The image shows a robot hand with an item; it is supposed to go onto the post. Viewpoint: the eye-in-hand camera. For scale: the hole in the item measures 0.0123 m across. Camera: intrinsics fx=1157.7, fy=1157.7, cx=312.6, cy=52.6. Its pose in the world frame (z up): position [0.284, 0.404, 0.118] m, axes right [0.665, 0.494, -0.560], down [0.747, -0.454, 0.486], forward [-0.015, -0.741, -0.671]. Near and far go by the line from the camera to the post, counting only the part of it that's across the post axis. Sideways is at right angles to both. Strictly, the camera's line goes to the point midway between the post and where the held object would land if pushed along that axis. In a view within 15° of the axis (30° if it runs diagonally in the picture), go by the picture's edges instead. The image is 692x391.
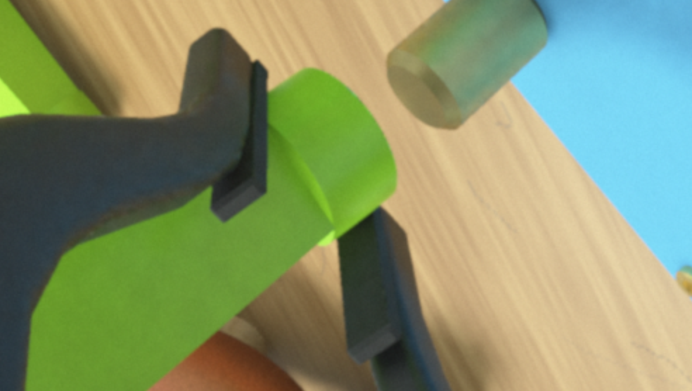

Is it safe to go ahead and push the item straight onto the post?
Not yet. Swing the item's rear end 6° down in the image and 5° away from the camera, pivoting on its leading end. Move the item 2 mm down in the image and 2 mm away from the camera. Then push it straight on.
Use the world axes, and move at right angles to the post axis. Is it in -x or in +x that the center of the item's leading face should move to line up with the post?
+x
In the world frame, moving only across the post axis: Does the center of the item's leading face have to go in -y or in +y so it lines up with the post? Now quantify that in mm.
-y, 2 mm
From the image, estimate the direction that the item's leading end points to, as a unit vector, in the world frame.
[0.12, 0.30, -0.95]
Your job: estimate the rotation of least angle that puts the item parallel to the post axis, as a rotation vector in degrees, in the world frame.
[5, 5, 2]
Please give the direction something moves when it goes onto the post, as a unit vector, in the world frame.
[0.02, 0.38, -0.93]
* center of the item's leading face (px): [345, 132]
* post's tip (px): [415, 97]
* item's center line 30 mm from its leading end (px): [121, 292]
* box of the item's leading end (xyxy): [296, 66, 399, 197]
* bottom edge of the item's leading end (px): [392, 195]
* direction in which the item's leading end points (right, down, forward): [0.76, -0.50, 0.41]
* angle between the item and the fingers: 57°
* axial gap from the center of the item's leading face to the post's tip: 10 mm
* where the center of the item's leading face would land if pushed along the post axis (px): [407, 77]
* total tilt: 8°
